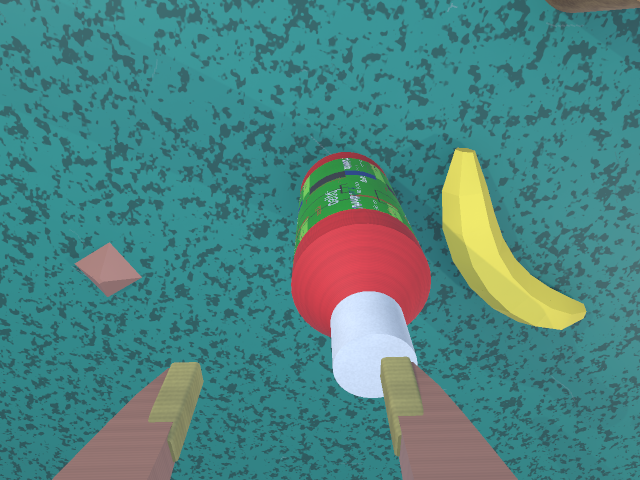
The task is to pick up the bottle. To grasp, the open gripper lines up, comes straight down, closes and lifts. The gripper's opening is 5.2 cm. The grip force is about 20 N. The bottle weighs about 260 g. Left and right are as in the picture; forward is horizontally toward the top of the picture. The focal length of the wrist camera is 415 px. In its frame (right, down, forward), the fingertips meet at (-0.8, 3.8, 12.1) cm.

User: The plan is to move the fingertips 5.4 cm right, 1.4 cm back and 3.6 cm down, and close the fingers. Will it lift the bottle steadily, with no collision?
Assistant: No.
